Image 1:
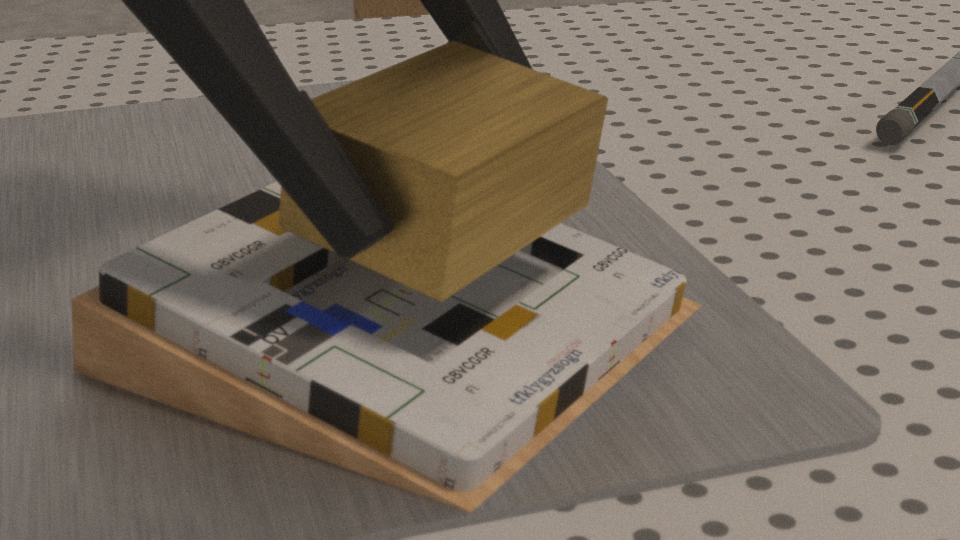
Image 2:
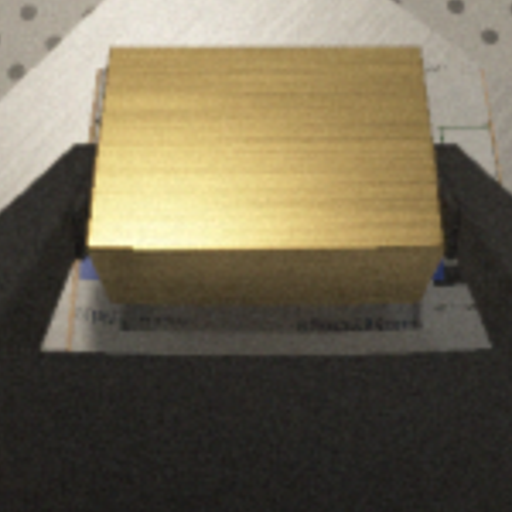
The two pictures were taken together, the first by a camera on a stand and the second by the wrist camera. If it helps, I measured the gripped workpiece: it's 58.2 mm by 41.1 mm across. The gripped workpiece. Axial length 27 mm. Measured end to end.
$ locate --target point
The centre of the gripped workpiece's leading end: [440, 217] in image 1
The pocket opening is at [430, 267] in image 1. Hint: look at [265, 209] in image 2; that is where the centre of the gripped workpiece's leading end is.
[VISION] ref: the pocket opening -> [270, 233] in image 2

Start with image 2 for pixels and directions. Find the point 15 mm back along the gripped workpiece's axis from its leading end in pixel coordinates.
[265, 173]
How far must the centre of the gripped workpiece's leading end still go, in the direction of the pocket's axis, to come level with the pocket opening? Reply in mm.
12.1 mm
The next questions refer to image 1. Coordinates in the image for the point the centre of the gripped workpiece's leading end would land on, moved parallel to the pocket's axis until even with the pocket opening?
[433, 265]
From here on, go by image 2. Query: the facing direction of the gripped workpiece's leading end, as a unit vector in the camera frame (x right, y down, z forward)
[-0.01, 0.61, 0.79]
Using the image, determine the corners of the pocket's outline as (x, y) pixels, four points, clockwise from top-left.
[134, 142], [405, 142], [423, 329], [119, 330]
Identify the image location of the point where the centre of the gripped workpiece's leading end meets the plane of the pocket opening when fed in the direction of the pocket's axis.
[265, 233]
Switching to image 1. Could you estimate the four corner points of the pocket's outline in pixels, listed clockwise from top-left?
[261, 281], [429, 189], [584, 254], [432, 364]
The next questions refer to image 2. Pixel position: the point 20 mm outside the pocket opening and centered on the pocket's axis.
[271, 191]
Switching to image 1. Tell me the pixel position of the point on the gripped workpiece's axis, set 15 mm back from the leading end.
[448, 154]
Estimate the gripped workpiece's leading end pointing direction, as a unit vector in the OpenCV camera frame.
[-0.13, 0.86, 0.50]
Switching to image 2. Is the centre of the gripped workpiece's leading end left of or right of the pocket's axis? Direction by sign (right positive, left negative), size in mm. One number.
-1.2
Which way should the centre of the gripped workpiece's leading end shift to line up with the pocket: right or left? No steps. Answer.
right
